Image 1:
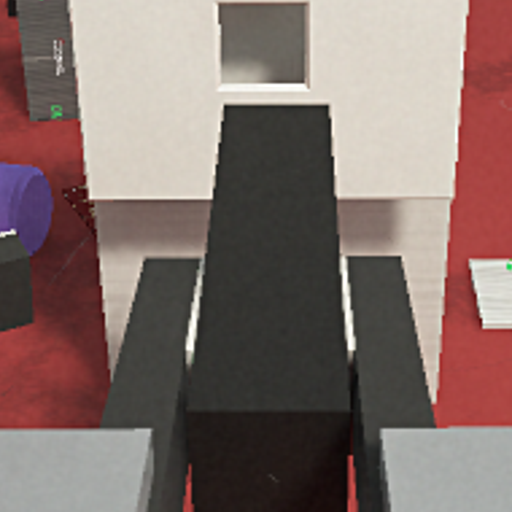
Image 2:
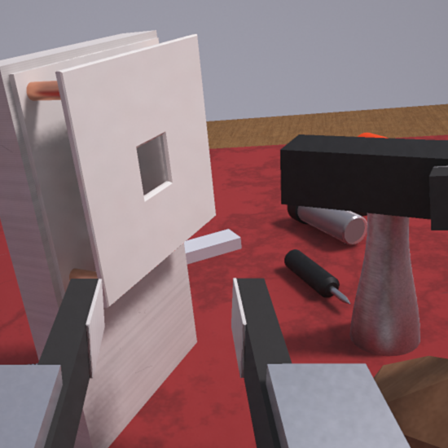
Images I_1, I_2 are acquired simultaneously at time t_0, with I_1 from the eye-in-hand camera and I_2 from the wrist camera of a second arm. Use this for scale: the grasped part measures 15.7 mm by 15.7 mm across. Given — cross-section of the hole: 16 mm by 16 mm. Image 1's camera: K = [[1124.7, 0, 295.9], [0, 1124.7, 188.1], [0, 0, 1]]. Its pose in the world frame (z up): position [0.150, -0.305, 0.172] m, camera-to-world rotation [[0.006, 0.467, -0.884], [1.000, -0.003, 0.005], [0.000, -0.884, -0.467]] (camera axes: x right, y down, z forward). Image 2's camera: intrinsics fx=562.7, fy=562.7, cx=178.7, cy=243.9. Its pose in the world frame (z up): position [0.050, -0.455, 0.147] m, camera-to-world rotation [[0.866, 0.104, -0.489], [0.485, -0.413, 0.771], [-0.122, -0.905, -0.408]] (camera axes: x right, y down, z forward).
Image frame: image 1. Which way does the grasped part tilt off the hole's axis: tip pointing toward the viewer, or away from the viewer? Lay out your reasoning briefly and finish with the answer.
Tip at [277, 150]
50 mm back along its center line: [272, 357]
If it were straight, that would be at [273, 345]
The difference has a component of 11.4 px away from the viewer
At about 7.25 px/mm, that's 11.4 / 7.25 = 1.6 mm
Its tail end leans asin(1.6 / 50) = 2° that way, so its tip points toward the viewer
Answer: toward

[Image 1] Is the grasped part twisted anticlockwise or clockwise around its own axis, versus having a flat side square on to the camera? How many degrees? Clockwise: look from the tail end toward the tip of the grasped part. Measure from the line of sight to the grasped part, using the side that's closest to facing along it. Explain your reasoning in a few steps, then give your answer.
Across its tip, its midline runs from [225, 151] to [329, 150]
Square to the camera, that would run from [225, 149] to [329, 152]
So it's rolled about 2° anticlockwise
Answer: 2 deg anticlockwise

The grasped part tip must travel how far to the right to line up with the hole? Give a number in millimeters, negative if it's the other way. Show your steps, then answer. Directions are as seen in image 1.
Tip at [277, 150], hole at [262, 47]
Gap along the axis ≈ 43.5 mm
Pushed straight in, it lands at [279, 48]
Its miss has a component of 17.2 px to the right
Scale that way ≈ 5.39 px/mm
Offset = 17.2 / 5.39 = 3.2 mm
Answer: -3.2
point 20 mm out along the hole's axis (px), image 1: [259, 89]
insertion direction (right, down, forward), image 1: [-0.01, -0.47, 0.88]
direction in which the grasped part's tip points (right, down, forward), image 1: [0.00, -0.49, 0.87]
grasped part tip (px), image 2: [290, 168]
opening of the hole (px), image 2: [155, 165]
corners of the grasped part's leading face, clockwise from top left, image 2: [280, 149], [298, 134], [299, 185], [281, 204]
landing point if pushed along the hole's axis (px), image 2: [160, 163]
